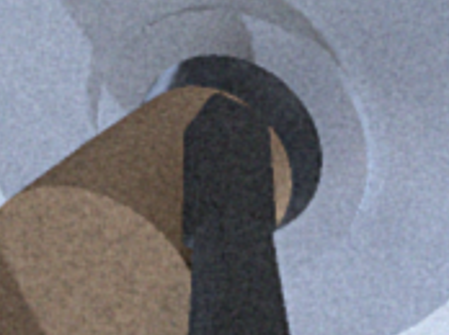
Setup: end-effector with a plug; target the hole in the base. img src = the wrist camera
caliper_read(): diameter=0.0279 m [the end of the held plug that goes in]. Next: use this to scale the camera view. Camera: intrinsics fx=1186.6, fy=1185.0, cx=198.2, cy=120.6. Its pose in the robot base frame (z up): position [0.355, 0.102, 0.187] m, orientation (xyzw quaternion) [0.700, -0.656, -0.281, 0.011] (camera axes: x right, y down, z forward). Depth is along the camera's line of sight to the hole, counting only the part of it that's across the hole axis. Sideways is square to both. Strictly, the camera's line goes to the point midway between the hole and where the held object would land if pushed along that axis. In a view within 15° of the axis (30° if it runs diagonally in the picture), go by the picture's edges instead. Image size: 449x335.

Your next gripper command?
It's lined up and straight, so push it straight in.
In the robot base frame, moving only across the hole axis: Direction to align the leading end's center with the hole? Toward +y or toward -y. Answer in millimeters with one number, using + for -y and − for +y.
0
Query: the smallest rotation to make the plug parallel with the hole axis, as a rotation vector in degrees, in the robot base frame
[0, 0, 0]
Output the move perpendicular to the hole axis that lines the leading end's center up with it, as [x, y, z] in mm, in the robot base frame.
[-0.2, -0.1, 0.0]
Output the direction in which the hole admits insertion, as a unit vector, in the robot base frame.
[0.00, 0.00, -1.00]
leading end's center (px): (206, 169)
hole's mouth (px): (226, 148)
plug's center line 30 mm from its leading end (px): (110, 276)
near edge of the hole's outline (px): (285, 82)
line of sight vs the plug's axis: 34°
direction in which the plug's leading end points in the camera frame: [0.38, -0.38, 0.84]
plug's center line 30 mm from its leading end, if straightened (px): (110, 276)
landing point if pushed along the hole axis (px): (226, 146)
